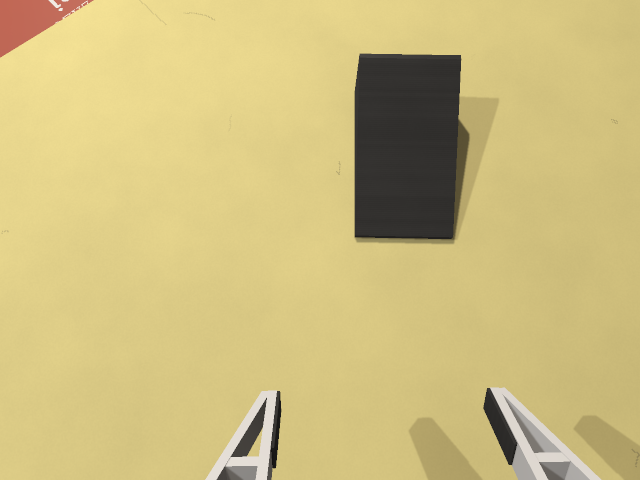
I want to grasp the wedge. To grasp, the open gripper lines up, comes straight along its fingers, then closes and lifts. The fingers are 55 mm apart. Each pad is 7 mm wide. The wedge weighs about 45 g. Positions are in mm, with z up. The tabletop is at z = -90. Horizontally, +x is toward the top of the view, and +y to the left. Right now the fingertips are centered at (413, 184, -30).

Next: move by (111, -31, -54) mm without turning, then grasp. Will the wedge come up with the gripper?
No.

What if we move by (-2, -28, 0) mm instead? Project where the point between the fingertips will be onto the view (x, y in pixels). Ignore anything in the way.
(487, 408)

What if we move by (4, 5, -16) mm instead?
(358, 382)

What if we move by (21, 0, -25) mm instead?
(370, 327)

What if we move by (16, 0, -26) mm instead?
(370, 343)

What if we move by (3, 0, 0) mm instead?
(382, 388)
